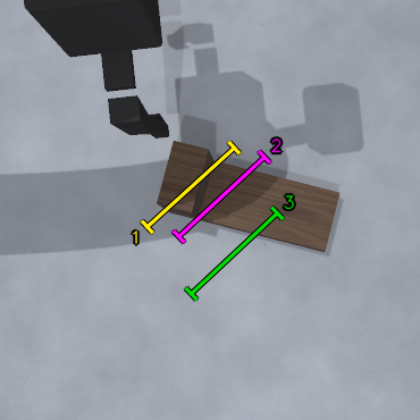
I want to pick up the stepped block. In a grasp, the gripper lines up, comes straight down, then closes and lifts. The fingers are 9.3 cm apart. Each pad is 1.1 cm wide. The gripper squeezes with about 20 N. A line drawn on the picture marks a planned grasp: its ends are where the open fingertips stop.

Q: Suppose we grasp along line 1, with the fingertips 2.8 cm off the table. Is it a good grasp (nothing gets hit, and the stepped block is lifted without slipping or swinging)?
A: Yes.
